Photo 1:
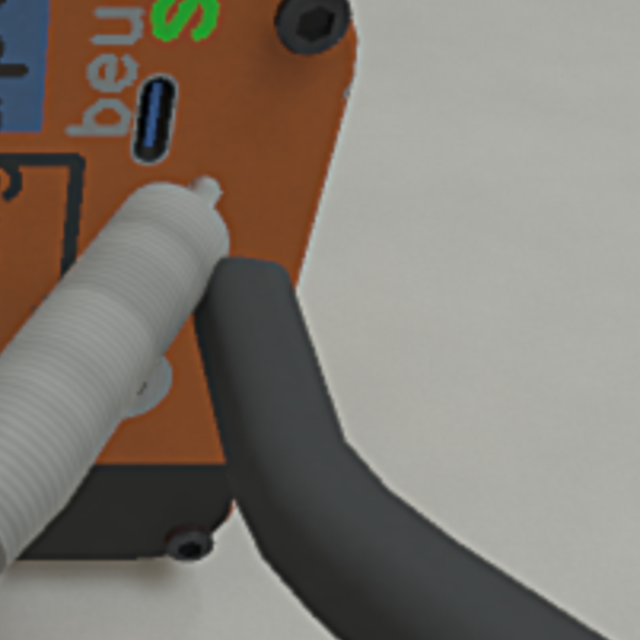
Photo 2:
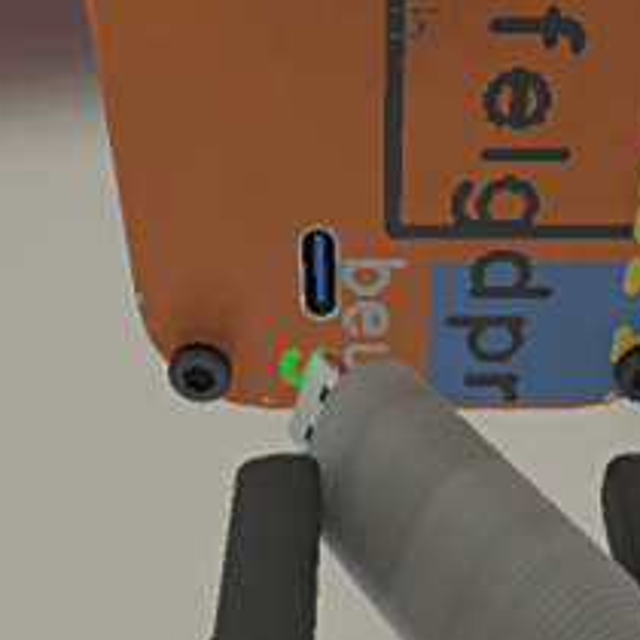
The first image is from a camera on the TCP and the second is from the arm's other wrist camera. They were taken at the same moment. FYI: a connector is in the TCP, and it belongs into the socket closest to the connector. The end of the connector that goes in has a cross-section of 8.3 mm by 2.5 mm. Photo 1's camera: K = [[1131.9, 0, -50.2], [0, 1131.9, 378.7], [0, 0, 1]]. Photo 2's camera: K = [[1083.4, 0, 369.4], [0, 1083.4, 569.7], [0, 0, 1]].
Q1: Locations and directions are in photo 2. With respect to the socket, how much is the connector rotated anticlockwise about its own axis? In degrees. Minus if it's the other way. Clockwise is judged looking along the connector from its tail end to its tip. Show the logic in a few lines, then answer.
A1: Across its tip, its midline runs from (294, 437) to (326, 350)
Matched to the socket, that would run from (312, 434) to (308, 352)
So it's rolled about 23° clockwise
So: -23
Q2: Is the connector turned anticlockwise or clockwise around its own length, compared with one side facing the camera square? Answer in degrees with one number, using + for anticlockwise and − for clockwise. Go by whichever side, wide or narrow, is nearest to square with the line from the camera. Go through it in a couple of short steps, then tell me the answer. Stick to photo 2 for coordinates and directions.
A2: Across its tip, its midline runs from (294, 437) to (326, 350)
Square to the camera, that would run from (274, 428) to (347, 360)
So it's rolled about 35° anticlockwise
So: +35
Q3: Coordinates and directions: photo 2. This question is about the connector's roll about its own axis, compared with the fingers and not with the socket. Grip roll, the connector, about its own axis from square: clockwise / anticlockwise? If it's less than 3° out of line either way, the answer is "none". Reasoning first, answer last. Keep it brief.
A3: Across its tip, its midline runs from (294, 437) to (326, 350)
Square in the fingers, that would run from (312, 434) to (308, 352)
So it's rolled about 24° clockwise
So: clockwise
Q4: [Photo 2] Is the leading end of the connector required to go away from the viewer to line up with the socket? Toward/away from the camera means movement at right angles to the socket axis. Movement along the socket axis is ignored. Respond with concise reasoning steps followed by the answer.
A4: Photo 2: tip at (310, 394), socket at (319, 274)
Photo 1: tip at (187, 213), socket at (154, 120)
Let g be the gap along the axis, d the offset away from photo 2's camera, and s the offset to the right in photo 2
s ≈ -0.1 mm
In photo 2 it looks 9.6 mm out along the axis: 0.48 g + 0.88 d = 9.6
In photo 1 it looks 7.7 mm out along the axis: 0.54 g - 0.77 d - 0.35 s = 7.7
Solving: g = 16.7 mm, d = 1.8 mm
So: no
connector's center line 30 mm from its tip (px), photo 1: (12, 451)
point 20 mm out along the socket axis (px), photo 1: (186, 255)
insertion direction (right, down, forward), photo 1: [0.00, -0.69, 0.72]
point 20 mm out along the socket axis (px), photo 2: (311, 400)
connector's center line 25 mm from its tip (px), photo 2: (481, 582)
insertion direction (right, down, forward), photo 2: [0.00, -0.70, 0.72]
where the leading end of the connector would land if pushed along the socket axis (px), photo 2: (317, 290)
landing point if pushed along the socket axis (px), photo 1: (159, 103)
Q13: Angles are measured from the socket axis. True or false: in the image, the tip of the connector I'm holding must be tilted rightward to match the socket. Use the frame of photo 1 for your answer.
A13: False
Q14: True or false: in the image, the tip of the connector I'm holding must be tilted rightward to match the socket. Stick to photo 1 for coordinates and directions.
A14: False
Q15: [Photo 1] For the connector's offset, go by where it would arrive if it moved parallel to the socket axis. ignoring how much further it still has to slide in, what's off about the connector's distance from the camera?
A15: it's too close
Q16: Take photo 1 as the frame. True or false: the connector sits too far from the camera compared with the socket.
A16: False
